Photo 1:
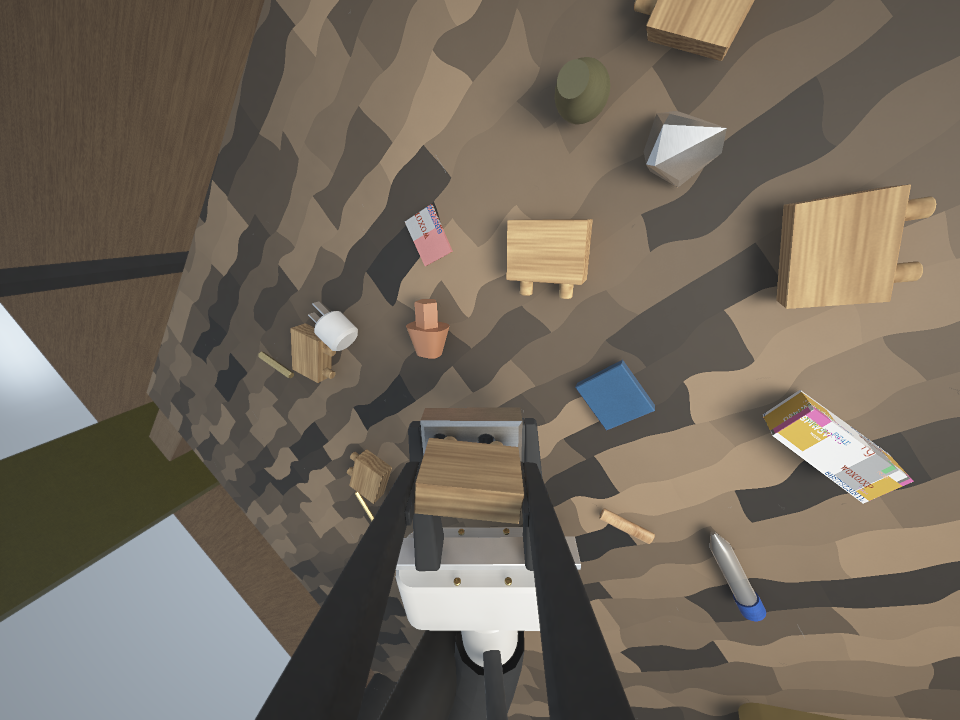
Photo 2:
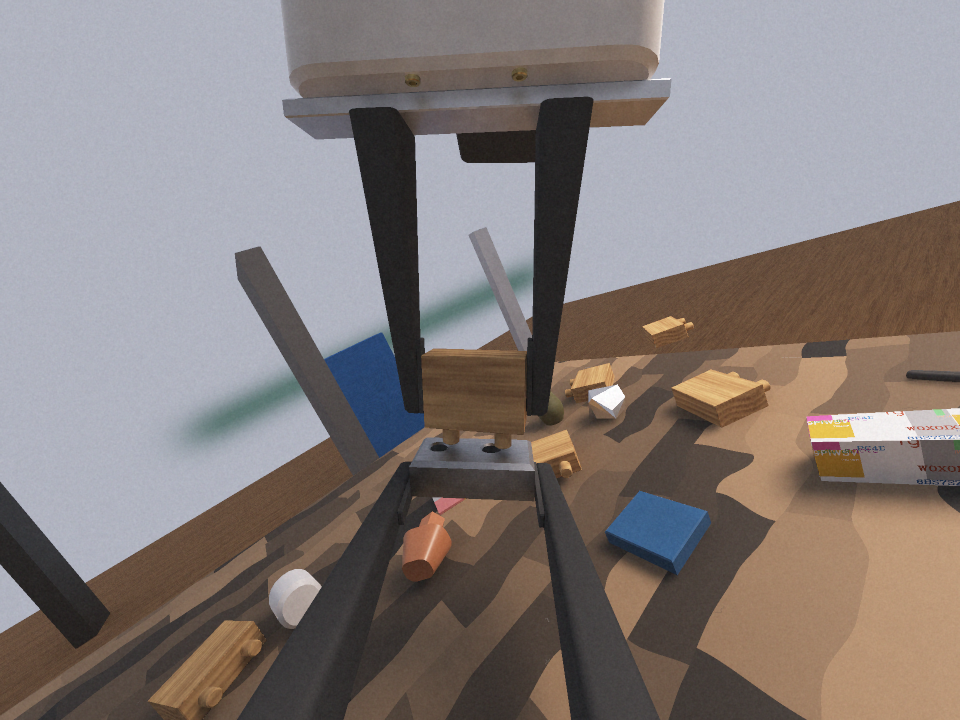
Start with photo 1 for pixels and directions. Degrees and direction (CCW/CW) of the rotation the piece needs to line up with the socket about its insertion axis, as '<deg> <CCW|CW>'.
7 CCW
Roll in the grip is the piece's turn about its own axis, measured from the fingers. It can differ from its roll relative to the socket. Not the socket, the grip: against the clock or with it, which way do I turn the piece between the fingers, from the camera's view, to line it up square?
against
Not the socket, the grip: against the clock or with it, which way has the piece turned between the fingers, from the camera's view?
with
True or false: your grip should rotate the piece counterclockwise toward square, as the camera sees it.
True
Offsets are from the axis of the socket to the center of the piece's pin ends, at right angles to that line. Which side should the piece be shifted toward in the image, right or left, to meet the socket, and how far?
Left, 5.5 mm
